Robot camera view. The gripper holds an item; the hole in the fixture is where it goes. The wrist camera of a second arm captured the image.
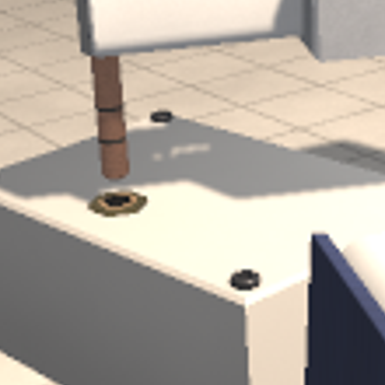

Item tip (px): (116, 176)
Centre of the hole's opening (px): (117, 201)
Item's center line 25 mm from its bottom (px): (106, 71)
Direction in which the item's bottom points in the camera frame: [0.09, 0.91, 0.40]
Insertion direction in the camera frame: [0.09, 0.92, 0.38]
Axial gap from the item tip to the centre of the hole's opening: 6.3 mm
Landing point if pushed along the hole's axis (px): (118, 202)
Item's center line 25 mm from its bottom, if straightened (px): (106, 70)
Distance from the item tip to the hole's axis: 0.9 mm
